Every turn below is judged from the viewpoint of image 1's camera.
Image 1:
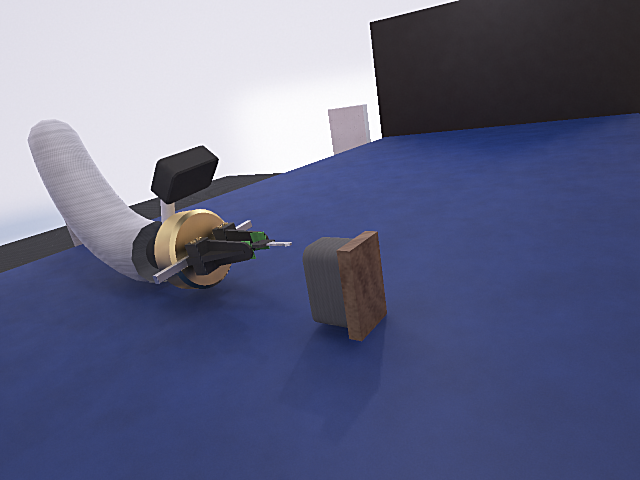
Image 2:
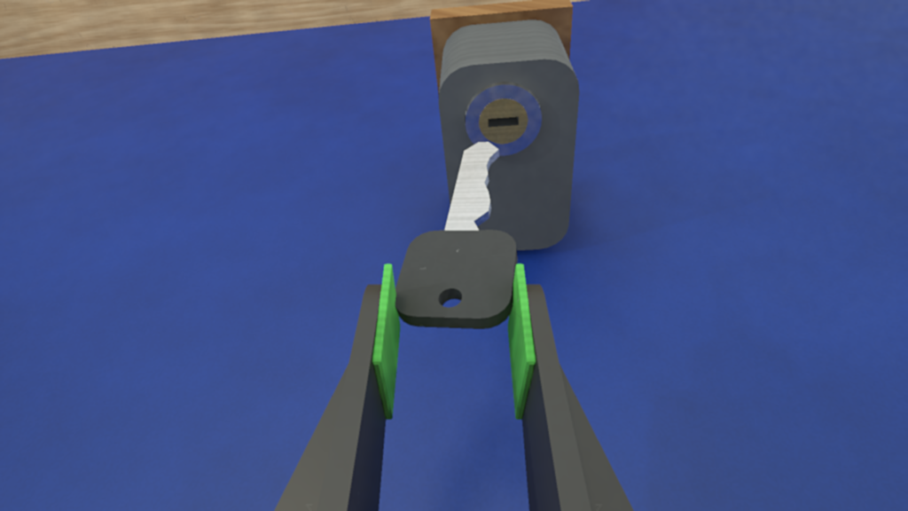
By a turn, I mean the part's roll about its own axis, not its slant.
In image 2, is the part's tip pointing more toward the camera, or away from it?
away
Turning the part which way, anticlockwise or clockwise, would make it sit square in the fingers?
anticlockwise
